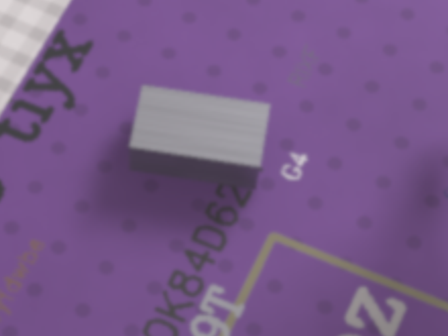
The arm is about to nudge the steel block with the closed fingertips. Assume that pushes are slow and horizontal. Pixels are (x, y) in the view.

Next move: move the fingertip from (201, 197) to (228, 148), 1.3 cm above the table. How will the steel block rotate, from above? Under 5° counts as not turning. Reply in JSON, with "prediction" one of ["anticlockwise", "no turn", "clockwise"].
{"prediction": "anticlockwise"}
